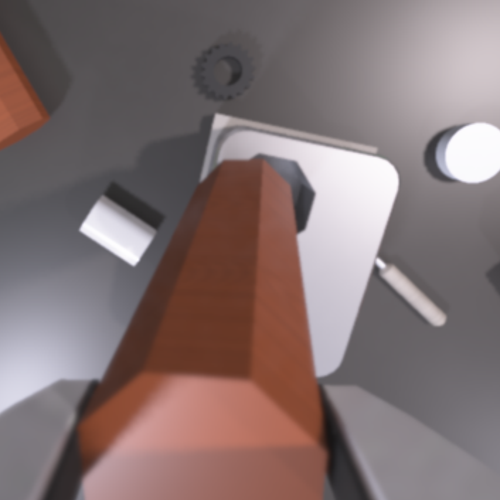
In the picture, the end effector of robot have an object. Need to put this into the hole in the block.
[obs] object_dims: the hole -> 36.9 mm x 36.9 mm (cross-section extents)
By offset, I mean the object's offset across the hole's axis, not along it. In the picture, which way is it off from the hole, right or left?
left
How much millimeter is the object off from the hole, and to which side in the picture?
11 mm to the left
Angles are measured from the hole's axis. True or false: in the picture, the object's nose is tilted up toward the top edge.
True
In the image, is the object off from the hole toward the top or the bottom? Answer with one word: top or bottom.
top
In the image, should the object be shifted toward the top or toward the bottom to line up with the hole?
Toward the bottom
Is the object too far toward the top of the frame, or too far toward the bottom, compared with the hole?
Too far toward the top
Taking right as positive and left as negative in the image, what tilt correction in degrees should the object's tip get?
-6°
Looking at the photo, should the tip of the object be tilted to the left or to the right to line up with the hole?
To the left.
